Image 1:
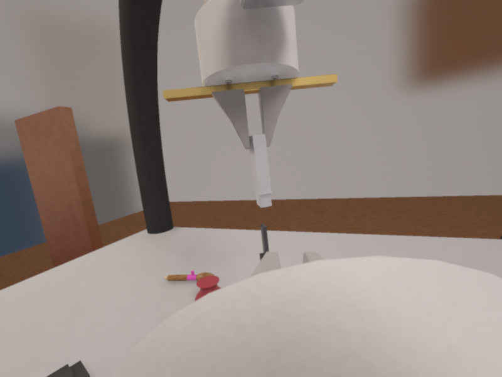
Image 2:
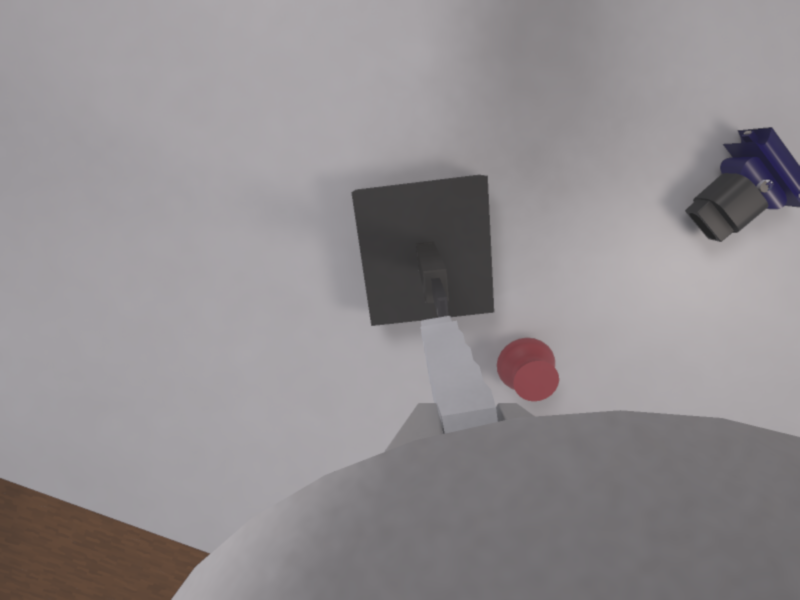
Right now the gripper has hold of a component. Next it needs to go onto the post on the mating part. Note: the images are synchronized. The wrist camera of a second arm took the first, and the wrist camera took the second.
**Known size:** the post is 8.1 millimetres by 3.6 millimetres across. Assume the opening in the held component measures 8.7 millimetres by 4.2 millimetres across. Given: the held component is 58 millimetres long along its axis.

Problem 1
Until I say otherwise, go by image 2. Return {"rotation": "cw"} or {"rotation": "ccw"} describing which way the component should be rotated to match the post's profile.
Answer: {"rotation": "cw"}
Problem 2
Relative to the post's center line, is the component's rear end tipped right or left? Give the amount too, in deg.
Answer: 1.7° right
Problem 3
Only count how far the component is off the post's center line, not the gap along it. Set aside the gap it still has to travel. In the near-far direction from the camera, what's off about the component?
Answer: It's too far from the camera.
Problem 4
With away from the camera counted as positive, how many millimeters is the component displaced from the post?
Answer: 3 mm
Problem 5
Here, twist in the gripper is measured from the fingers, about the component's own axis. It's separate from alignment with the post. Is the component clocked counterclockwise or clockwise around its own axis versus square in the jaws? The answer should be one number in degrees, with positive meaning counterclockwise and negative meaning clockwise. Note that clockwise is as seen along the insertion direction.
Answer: +9.8
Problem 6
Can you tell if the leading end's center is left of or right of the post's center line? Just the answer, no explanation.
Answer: left
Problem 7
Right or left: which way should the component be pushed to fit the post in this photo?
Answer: It should be pushed to the right.
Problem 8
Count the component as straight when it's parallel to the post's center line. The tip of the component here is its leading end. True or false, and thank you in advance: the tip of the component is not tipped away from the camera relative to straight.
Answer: False
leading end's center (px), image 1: [264, 205]
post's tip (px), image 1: [263, 224]
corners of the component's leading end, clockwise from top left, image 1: [256, 204], [267, 202], [272, 206], [261, 208]
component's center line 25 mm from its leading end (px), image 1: [260, 176]
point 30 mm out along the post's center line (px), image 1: [259, 189]
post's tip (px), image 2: [443, 309]
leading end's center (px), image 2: [438, 338]
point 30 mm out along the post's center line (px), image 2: [454, 344]
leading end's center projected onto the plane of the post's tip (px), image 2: [434, 320]
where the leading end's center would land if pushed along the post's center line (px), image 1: [266, 222]
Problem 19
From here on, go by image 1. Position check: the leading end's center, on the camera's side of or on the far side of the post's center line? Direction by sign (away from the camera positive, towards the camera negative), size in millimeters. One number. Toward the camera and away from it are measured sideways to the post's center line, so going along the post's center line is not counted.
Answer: +5
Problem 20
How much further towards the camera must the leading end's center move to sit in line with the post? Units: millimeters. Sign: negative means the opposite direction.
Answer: +5
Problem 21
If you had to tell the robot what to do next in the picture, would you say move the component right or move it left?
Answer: I'd say move it left.
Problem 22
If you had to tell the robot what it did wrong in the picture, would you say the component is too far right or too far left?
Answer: I'd say it's too far right.
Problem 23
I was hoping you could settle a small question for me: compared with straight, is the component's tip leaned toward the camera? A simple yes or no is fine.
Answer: No
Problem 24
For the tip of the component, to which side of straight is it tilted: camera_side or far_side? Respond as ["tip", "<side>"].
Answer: ["tip", "far_side"]
